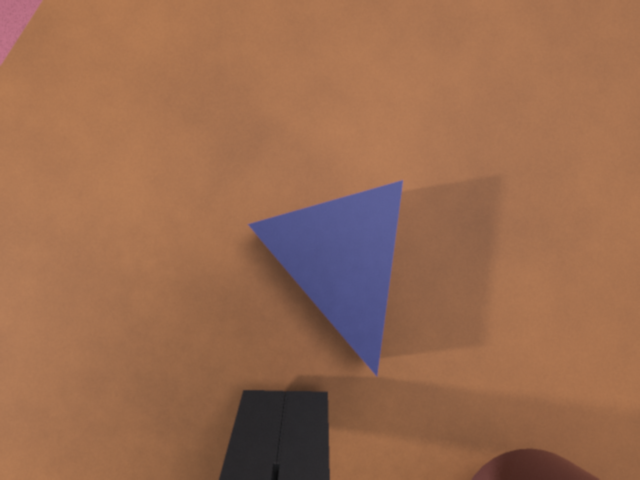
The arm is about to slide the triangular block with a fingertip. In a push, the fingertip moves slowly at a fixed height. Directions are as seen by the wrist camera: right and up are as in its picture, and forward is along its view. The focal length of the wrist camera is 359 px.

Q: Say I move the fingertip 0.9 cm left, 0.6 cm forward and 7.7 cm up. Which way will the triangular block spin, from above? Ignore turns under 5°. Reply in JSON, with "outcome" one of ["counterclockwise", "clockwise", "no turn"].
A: {"outcome": "clockwise"}
